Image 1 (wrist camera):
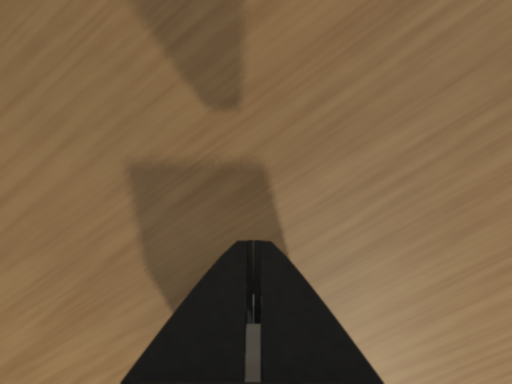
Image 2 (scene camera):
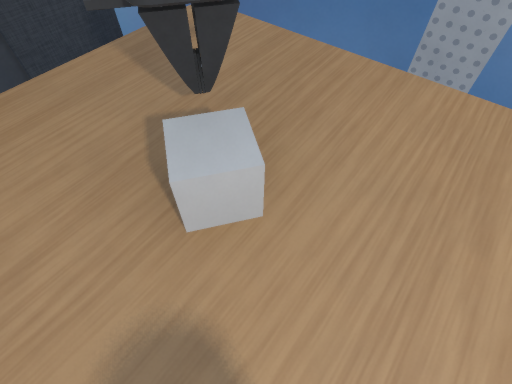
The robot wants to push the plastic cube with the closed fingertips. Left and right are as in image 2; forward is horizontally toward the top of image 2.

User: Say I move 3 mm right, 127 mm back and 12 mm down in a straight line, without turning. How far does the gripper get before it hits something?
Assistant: About 51 mm
